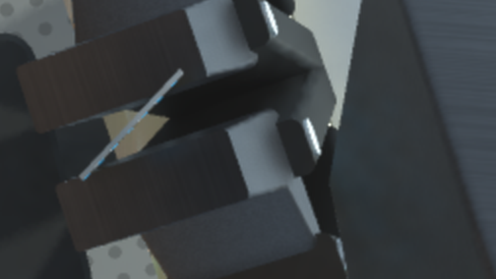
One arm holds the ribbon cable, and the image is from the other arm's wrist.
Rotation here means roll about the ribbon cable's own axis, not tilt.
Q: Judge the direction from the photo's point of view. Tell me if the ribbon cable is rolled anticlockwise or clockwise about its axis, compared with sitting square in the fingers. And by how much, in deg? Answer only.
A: Anticlockwise, 28.1°
